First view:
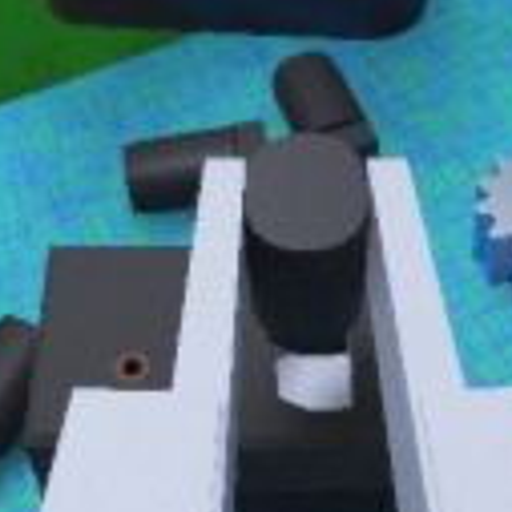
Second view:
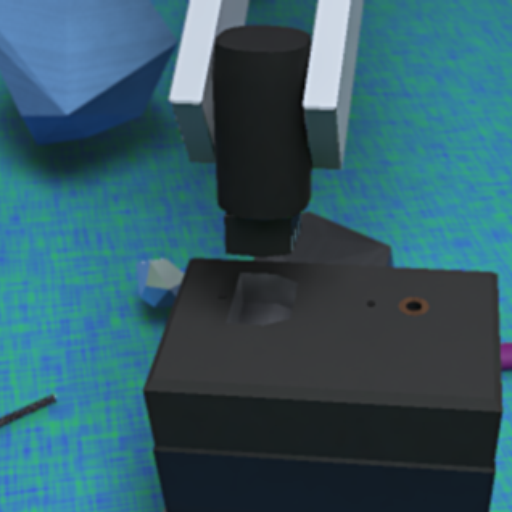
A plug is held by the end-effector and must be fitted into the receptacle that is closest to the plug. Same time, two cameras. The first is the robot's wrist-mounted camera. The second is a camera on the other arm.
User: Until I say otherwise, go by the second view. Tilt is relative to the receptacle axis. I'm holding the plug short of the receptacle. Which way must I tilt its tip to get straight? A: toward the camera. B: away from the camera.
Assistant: B

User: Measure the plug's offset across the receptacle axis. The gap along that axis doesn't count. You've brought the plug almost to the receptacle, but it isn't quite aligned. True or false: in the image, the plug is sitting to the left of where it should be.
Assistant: False

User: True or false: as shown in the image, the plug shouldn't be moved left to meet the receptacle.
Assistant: False

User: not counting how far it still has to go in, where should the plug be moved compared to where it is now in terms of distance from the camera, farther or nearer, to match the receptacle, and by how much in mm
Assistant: farther, 1.7 mm

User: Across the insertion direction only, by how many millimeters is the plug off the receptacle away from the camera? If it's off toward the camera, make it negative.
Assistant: -1.7 mm

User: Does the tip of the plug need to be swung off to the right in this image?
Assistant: Yes.

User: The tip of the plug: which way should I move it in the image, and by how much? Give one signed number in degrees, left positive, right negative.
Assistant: -4°

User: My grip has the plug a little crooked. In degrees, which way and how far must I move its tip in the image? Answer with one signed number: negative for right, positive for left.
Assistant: -4°
